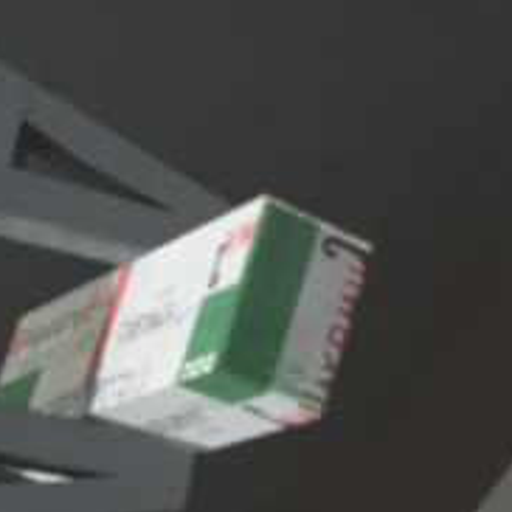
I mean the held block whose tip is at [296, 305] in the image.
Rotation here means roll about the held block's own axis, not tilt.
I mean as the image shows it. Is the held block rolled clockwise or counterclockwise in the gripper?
Clockwise

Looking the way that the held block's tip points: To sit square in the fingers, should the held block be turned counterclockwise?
No
